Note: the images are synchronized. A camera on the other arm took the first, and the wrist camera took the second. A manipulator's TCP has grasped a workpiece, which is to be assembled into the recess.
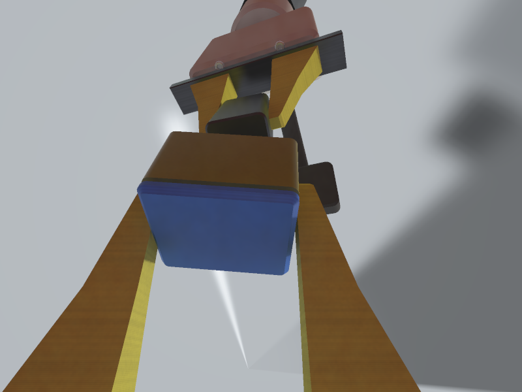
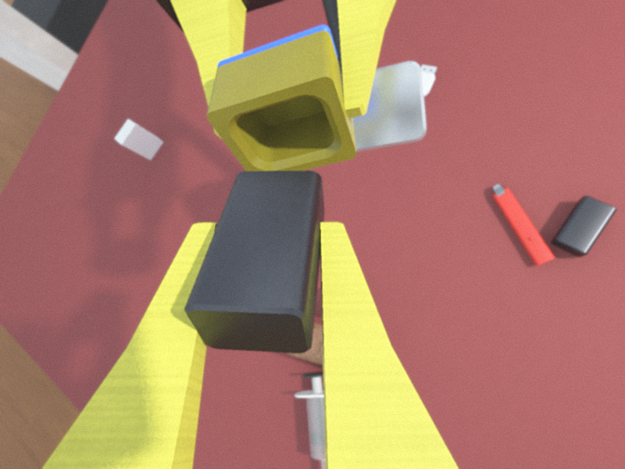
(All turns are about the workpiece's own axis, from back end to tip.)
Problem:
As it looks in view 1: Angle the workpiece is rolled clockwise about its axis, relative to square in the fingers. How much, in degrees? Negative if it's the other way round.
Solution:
+5
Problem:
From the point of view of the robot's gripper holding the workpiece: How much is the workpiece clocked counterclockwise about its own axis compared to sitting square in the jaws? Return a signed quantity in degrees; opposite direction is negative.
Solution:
+5
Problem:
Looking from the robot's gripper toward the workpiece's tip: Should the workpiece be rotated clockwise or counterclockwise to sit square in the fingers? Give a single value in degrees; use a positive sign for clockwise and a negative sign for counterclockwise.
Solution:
+5
